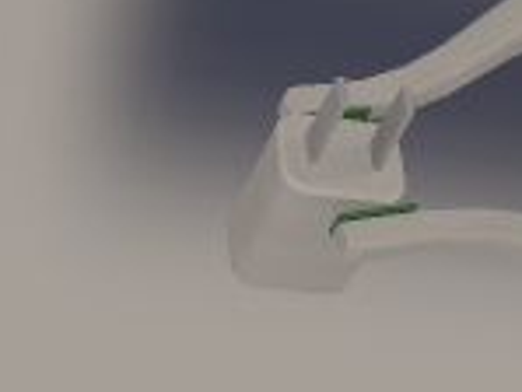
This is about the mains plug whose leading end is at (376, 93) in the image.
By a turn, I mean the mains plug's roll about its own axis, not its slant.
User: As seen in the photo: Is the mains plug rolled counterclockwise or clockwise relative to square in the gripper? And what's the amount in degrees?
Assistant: clockwise, 16°
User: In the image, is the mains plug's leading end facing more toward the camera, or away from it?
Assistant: toward
